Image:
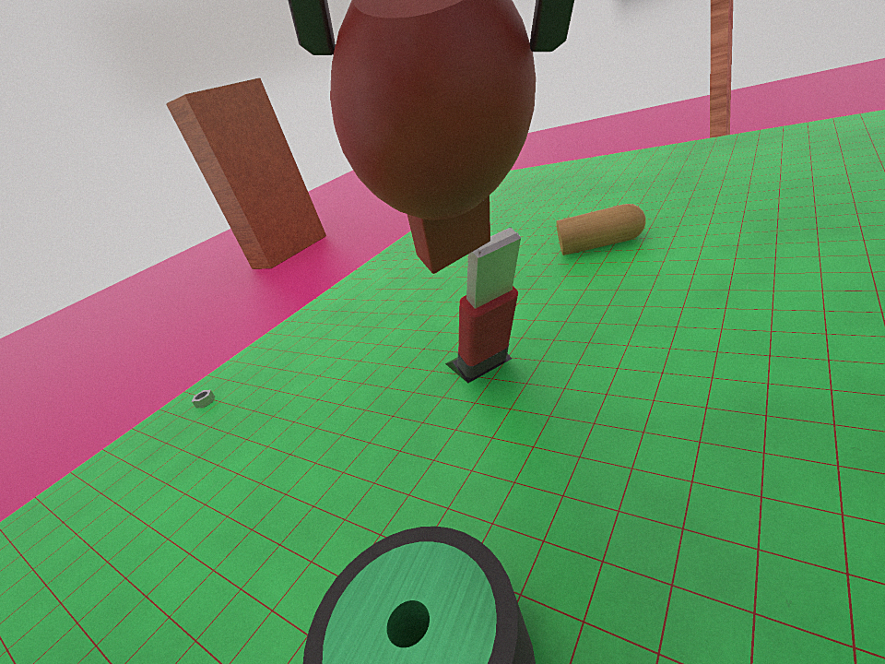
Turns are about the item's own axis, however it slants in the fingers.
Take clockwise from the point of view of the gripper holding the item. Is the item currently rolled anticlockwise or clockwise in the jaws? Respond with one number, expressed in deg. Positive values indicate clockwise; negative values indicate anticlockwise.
-32

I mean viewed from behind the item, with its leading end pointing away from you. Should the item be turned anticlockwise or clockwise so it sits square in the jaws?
clockwise

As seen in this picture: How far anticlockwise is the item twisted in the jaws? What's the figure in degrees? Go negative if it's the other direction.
32

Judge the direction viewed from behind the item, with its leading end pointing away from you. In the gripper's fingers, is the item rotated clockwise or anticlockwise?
anticlockwise
